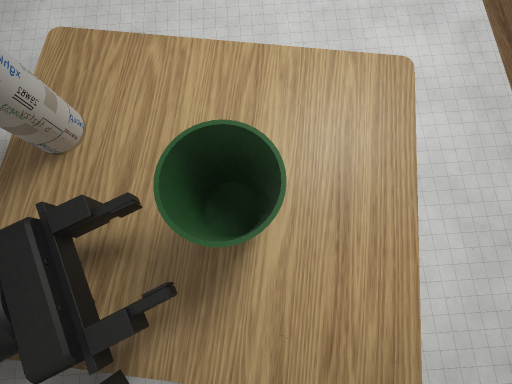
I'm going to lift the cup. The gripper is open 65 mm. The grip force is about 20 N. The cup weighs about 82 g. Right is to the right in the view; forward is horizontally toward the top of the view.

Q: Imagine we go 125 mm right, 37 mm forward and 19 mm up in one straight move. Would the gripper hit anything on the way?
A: Yes
